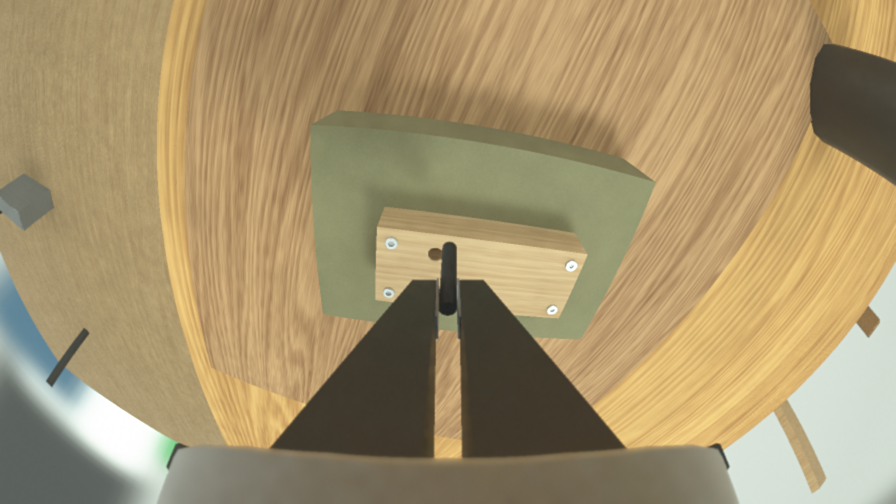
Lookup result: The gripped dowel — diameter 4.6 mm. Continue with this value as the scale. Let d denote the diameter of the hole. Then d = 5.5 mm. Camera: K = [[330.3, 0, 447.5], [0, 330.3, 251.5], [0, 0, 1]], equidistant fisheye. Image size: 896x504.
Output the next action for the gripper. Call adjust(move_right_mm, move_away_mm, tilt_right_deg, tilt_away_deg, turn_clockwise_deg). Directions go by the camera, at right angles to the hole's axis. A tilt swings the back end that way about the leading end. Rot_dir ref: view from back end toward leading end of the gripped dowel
adjust(-4.7, 10.0, 1, 0, 0)
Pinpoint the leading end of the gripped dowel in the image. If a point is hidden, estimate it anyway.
(449, 247)
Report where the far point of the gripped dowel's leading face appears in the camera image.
(449, 253)
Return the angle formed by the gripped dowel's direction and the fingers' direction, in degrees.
1.2°
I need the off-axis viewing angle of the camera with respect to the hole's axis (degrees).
33.8°
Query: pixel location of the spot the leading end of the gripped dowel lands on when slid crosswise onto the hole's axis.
(434, 272)
